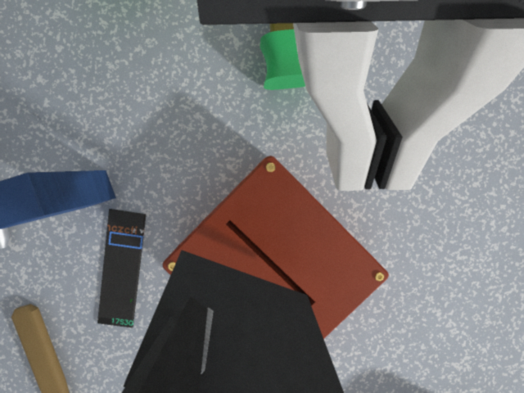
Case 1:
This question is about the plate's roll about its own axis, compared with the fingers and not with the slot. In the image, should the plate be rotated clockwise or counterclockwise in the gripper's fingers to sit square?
clockwise
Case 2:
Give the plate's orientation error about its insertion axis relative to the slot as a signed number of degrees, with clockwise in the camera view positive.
-22°
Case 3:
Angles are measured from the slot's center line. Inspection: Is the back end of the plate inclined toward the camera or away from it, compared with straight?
The back end is inclined 9° away from the camera.
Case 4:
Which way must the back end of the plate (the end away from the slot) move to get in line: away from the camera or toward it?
Toward it
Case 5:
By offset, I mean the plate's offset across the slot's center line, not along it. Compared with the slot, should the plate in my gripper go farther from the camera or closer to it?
It should go farther from the camera.
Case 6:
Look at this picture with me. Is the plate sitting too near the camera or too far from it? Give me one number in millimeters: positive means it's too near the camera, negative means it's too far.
+1.6 mm
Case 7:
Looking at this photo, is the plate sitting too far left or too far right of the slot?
It's sitting too far left.
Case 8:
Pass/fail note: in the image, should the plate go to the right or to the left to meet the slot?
To the right
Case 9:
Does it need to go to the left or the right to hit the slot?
right
